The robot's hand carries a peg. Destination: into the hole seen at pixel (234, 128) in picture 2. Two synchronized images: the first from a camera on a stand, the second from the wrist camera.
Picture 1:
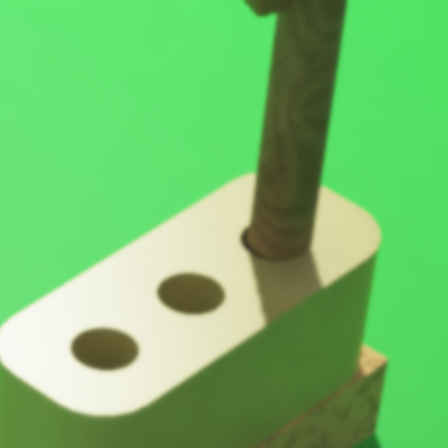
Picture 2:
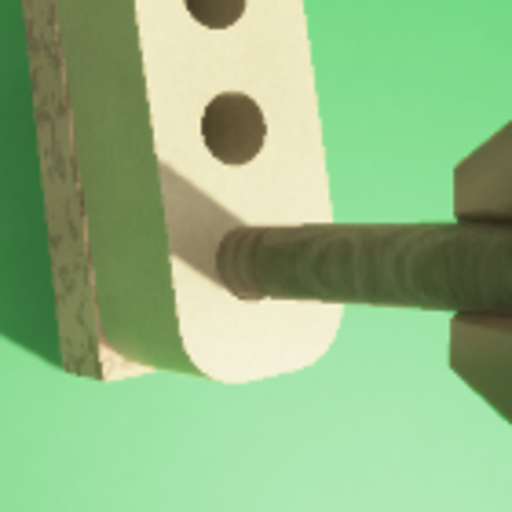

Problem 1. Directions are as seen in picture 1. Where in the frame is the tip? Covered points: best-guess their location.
(280, 239)
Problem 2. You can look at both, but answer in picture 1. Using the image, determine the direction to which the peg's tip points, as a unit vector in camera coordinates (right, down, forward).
[0.05, 0.73, 0.68]
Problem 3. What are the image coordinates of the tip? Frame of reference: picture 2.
(246, 260)
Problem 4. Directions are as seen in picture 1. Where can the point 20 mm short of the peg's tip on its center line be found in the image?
(297, 110)
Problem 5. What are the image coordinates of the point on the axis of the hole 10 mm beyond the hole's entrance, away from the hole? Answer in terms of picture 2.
(281, 121)
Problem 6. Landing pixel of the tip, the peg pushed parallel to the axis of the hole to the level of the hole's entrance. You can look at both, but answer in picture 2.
(241, 260)
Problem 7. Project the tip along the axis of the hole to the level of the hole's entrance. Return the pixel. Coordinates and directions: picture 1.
(279, 247)
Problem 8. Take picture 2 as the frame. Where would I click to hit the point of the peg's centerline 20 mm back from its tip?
(350, 263)
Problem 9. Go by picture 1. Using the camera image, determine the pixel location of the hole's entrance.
(190, 293)
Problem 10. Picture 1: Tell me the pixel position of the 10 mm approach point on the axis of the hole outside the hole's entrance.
(198, 230)
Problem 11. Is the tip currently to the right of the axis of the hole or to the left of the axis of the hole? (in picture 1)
Right
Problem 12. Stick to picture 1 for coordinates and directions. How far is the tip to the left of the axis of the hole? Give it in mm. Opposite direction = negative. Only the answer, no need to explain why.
-10
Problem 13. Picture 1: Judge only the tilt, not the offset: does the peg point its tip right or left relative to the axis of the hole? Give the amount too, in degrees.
0.0 degrees
